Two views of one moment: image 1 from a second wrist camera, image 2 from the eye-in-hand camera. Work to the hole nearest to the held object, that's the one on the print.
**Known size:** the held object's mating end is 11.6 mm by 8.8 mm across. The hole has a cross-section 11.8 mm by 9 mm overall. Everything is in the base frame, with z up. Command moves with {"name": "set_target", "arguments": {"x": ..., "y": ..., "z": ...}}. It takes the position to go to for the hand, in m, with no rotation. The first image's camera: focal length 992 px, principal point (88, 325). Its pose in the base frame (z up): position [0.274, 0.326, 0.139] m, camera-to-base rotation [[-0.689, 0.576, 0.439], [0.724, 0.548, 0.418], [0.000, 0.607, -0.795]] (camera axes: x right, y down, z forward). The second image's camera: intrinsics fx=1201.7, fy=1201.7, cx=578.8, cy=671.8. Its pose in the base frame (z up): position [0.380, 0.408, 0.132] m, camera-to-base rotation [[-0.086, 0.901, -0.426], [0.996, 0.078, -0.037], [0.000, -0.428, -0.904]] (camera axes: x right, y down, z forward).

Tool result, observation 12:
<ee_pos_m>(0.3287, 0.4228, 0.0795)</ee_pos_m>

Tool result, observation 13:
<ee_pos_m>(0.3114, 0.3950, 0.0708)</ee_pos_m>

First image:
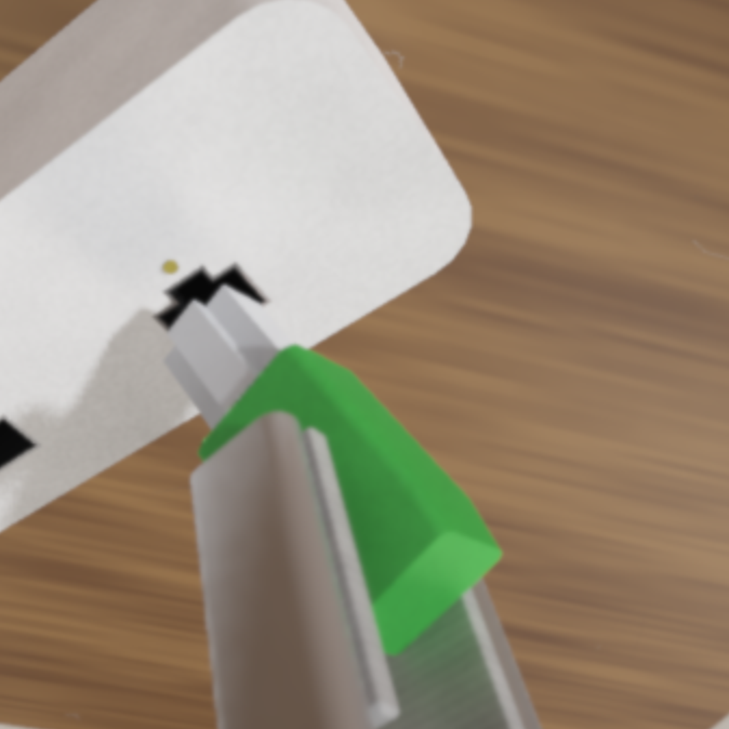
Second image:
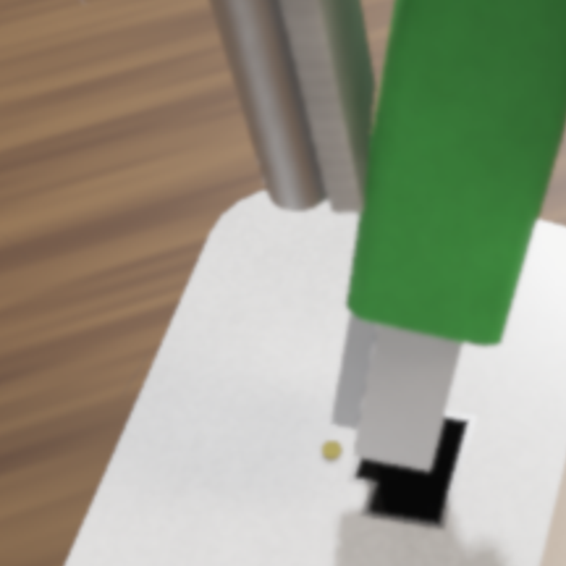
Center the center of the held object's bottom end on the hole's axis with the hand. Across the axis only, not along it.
{"name": "set_target", "arguments": {"x": 0.3117, "y": 0.3965, "z": 0.0708}}

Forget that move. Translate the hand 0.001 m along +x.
{"name": "set_target", "arguments": {"x": 0.3124, "y": 0.3950, "z": 0.0708}}

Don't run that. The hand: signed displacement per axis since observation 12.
(-0.0173, -0.0278, -0.0087)
